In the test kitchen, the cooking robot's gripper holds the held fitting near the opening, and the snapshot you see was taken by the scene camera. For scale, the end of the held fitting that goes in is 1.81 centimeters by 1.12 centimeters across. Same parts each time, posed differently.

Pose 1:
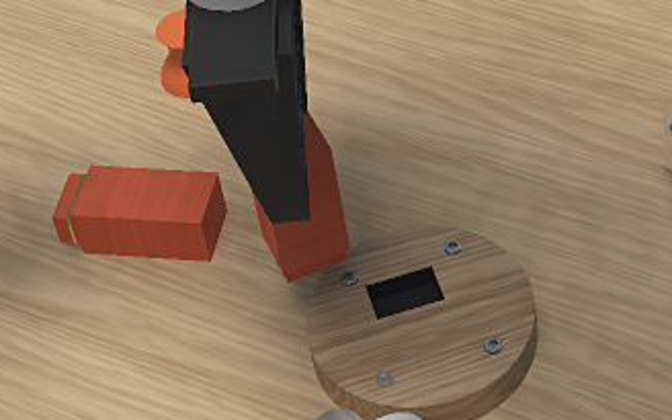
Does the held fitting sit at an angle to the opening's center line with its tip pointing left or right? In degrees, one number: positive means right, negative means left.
0
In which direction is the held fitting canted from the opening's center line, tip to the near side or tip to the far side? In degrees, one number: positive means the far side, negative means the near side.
-1
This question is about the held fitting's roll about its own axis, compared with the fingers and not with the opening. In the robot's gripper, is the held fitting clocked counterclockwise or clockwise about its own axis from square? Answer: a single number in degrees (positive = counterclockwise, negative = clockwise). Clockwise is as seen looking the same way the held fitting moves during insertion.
22
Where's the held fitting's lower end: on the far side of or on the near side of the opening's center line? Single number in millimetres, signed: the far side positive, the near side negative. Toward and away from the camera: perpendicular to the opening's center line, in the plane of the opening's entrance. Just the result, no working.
16.4
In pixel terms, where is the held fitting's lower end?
(310, 259)
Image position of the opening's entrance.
(404, 292)
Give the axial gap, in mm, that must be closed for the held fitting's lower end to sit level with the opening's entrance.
3.2 mm

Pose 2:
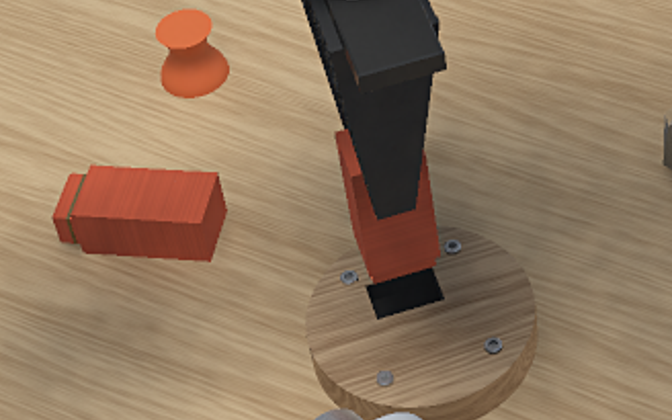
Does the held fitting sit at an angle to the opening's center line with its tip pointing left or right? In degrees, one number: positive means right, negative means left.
0
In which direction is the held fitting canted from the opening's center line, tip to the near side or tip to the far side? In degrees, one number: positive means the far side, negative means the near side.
0
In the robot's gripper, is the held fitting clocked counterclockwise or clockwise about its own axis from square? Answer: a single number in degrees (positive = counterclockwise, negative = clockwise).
0
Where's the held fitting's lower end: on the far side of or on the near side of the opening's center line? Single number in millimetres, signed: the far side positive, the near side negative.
0.0
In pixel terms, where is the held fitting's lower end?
(399, 261)
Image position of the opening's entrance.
(404, 292)
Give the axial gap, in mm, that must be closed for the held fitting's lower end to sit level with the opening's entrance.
13.7 mm

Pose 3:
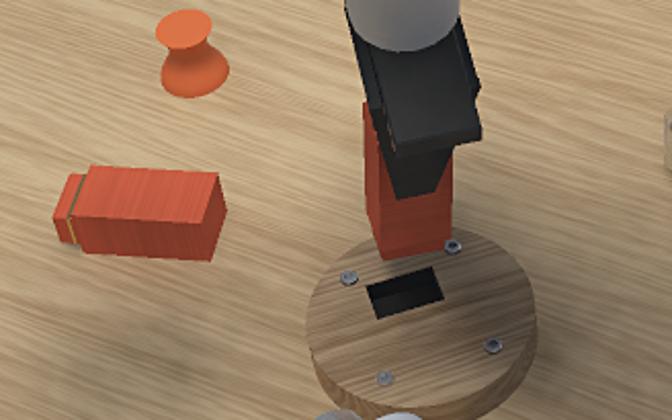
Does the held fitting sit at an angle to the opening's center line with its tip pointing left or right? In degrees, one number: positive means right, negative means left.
-6
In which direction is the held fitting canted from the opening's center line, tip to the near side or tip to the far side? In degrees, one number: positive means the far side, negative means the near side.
-3
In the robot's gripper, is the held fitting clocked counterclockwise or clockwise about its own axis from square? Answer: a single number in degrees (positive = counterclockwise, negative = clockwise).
2
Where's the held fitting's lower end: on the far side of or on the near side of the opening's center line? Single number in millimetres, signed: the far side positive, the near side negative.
7.0
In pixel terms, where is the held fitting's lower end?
(408, 242)
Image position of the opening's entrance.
(404, 292)
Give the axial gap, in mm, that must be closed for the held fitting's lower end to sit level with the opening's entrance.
13.0 mm

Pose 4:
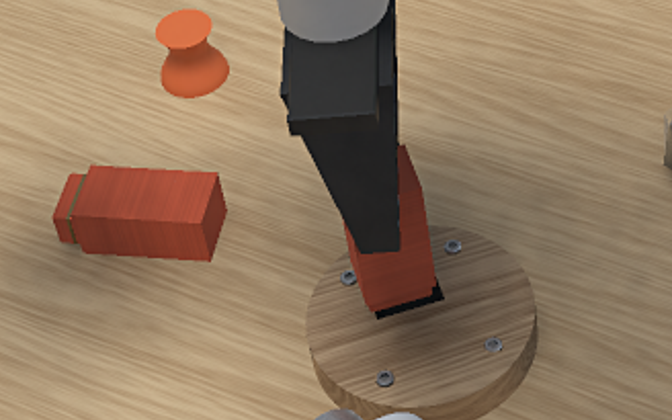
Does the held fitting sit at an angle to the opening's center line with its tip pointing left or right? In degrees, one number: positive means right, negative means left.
0
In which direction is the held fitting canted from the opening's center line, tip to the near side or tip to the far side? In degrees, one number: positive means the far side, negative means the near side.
0
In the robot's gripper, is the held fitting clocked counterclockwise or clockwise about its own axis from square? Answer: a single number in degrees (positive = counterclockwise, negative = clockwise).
15
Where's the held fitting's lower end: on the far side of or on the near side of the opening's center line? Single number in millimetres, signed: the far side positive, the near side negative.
-0.5
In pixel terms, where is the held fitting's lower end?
(396, 290)
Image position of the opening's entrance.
(404, 292)
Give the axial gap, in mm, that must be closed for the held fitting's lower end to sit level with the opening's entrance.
2.4 mm

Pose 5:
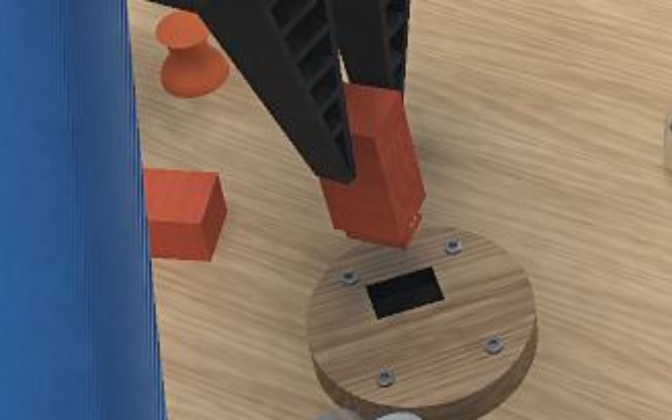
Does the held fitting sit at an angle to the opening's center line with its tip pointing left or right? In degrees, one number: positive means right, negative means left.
4
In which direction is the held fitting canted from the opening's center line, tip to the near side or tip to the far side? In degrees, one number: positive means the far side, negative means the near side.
-1
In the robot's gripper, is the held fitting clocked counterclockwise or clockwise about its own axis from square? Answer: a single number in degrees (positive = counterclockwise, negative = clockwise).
8
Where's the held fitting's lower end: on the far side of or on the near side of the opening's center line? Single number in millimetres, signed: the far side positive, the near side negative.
2.2
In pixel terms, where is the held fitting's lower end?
(384, 229)
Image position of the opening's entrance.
(404, 292)
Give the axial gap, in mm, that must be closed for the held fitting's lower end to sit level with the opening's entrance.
25.1 mm

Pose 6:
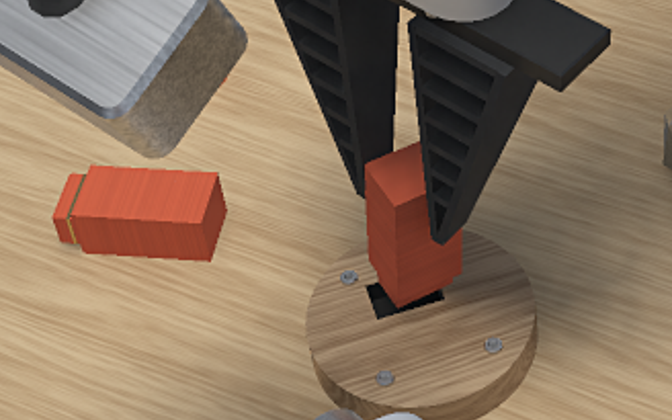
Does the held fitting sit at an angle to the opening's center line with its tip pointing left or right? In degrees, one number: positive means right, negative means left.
-5
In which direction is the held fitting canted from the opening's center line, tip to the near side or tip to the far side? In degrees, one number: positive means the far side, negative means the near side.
2
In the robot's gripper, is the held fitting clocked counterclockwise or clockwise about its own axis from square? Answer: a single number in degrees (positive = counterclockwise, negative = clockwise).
-22
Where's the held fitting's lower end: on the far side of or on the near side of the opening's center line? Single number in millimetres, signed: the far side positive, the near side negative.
2.0
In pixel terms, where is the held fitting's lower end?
(415, 283)
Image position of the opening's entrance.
(404, 292)
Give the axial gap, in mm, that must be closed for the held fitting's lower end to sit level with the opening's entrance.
1.0 mm

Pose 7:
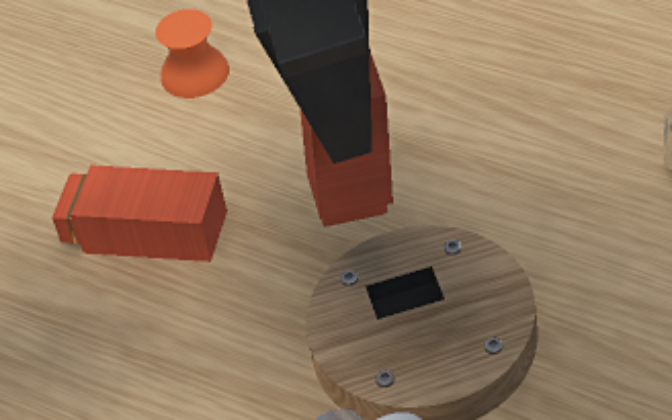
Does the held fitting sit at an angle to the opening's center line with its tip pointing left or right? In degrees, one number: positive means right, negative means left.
-4
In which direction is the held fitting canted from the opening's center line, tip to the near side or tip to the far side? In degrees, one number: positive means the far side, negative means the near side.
-1
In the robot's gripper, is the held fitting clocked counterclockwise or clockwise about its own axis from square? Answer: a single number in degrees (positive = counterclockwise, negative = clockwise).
-1
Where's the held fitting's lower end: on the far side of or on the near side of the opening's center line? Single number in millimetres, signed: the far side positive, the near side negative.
8.8
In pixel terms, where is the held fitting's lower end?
(351, 206)
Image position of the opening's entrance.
(404, 292)
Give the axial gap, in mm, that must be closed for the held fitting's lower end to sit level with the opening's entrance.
29.5 mm

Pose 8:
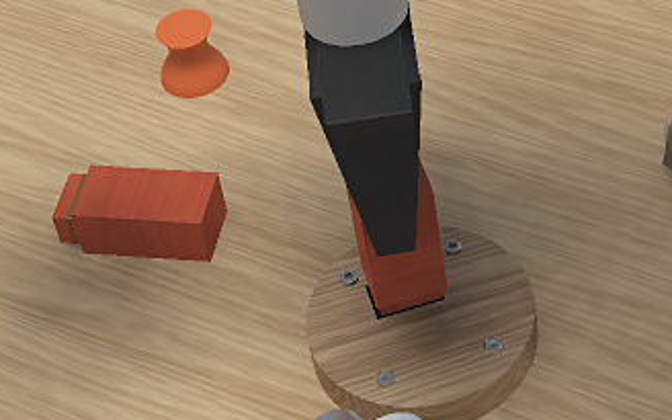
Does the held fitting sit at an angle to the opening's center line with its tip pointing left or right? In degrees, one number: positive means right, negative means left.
0
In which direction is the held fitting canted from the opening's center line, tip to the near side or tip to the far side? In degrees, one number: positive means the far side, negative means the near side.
0
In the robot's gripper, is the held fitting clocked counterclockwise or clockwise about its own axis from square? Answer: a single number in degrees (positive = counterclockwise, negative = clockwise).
10
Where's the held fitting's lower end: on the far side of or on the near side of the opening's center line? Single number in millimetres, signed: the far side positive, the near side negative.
-0.3
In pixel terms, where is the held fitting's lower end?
(406, 292)
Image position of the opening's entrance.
(404, 292)
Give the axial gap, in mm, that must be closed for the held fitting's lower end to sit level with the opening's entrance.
0.2 mm
